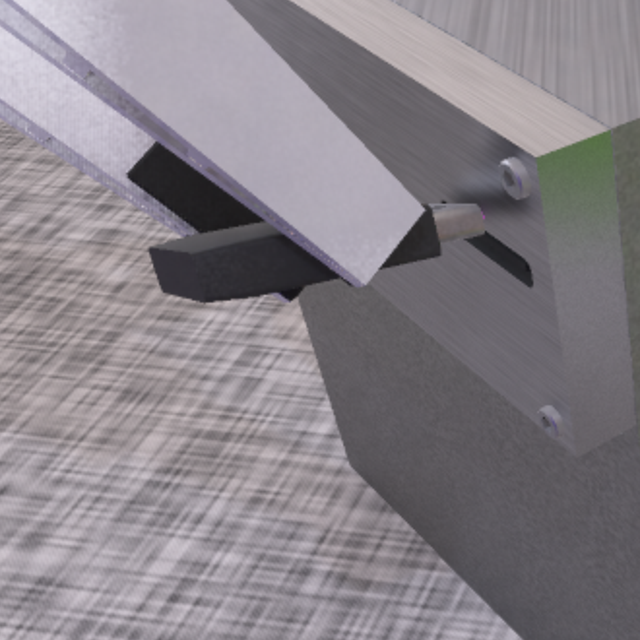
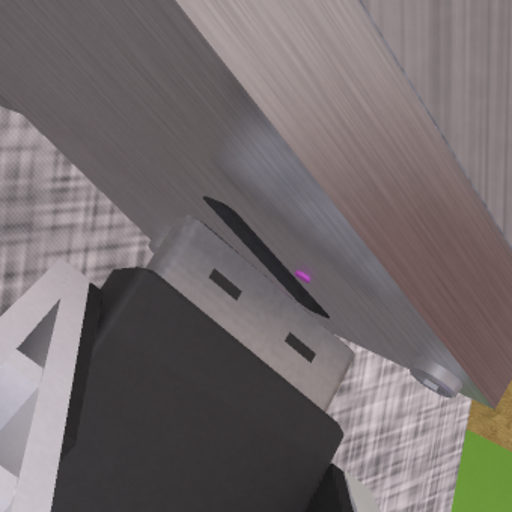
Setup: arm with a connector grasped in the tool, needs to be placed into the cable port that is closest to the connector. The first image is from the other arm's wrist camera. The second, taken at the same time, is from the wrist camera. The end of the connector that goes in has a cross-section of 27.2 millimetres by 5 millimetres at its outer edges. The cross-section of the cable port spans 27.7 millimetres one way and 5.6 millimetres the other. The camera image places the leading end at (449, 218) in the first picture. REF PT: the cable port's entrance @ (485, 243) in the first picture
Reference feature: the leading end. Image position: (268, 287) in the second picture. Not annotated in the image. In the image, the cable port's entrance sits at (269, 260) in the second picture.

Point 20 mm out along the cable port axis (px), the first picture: (378, 286)
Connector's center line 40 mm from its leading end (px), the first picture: (196, 269)
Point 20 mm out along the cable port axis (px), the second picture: (177, 400)
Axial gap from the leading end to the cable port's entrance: 4.0 mm
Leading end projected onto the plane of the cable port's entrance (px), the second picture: (286, 259)
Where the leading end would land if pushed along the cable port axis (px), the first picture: (470, 210)
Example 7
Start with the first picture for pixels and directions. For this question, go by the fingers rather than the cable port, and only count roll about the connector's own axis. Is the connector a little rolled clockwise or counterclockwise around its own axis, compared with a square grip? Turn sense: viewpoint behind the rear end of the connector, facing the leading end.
Clockwise
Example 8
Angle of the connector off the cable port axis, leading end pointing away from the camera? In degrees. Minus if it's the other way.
0
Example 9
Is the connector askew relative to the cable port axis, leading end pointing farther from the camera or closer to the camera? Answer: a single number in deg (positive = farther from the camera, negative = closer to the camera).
0
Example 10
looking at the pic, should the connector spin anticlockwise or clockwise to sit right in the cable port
clockwise
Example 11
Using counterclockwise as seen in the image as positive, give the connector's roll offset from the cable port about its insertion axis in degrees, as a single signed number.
24
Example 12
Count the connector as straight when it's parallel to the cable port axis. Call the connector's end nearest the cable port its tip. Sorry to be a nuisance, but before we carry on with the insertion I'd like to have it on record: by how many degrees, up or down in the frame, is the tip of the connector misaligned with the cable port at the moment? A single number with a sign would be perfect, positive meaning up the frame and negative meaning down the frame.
-9°
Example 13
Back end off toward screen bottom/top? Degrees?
Toward screen top, 9°
